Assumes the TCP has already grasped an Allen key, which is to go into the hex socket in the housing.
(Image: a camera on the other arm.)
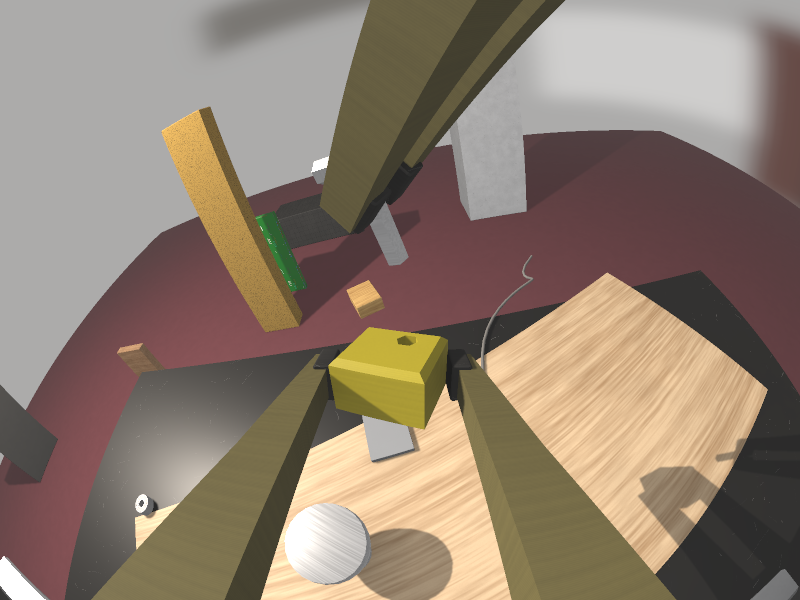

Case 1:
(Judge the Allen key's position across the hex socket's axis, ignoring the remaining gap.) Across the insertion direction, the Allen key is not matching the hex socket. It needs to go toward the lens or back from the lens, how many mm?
Back from the lens, 4.2 mm.
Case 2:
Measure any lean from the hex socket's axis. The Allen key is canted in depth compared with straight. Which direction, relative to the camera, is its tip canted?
Away from the camera
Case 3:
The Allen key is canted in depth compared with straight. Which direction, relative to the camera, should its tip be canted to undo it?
Toward the camera
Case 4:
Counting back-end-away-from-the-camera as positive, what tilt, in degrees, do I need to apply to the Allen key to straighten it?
21 degrees
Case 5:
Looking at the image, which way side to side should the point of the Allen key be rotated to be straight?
Left
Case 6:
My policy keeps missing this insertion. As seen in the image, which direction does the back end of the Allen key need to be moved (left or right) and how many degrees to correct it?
Right, 17 degrees
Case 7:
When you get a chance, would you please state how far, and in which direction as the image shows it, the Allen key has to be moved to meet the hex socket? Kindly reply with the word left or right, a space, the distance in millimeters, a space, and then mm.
right 1.8 mm
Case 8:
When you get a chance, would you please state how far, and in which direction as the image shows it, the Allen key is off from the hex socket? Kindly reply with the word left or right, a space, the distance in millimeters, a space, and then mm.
left 1.8 mm
